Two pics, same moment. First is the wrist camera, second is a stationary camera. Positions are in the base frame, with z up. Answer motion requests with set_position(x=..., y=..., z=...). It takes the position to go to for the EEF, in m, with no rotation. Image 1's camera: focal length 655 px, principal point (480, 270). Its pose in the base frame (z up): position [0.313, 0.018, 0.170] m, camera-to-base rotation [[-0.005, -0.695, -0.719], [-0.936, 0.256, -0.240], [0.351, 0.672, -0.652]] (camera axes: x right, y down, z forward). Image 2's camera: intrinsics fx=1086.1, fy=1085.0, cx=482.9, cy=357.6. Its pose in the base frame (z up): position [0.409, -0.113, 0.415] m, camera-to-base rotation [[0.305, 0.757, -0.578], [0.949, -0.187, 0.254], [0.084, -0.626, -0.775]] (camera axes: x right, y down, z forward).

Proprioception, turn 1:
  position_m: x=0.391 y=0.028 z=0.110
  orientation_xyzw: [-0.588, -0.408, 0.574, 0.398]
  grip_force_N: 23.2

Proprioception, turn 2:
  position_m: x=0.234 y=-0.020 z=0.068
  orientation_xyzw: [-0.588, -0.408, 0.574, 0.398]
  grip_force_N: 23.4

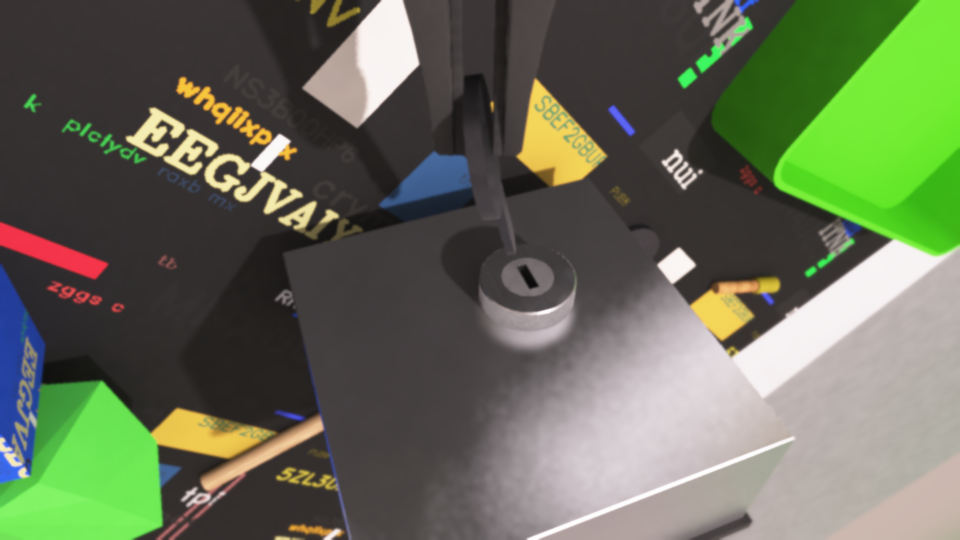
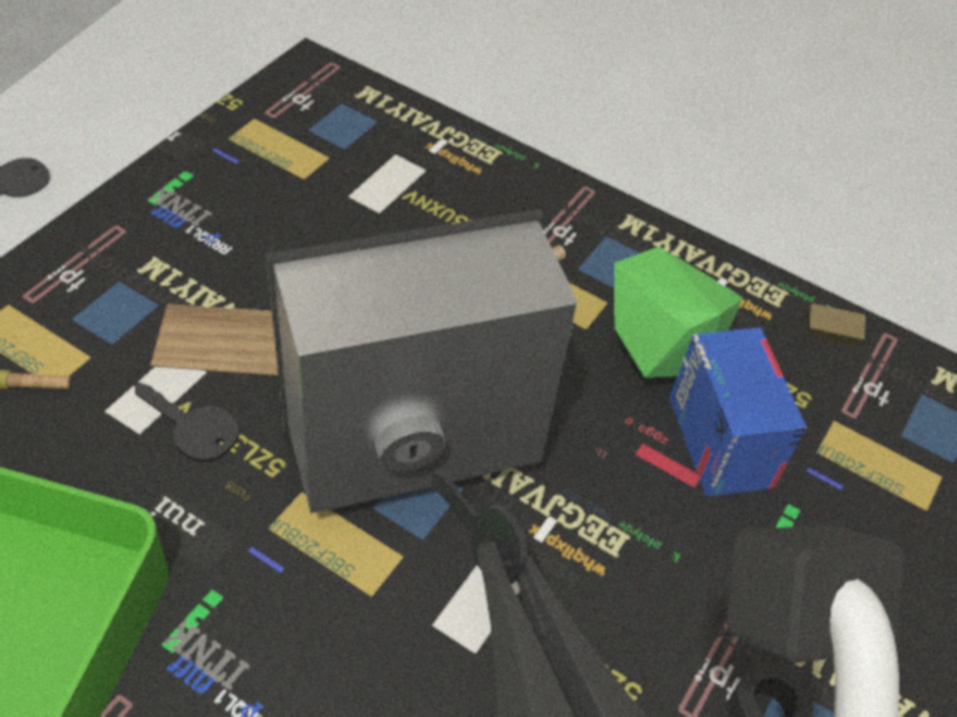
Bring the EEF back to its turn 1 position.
set_position(x=0.391, y=0.028, z=0.110)
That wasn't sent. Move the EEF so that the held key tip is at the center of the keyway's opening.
set_position(x=0.222, y=-0.025, z=0.068)
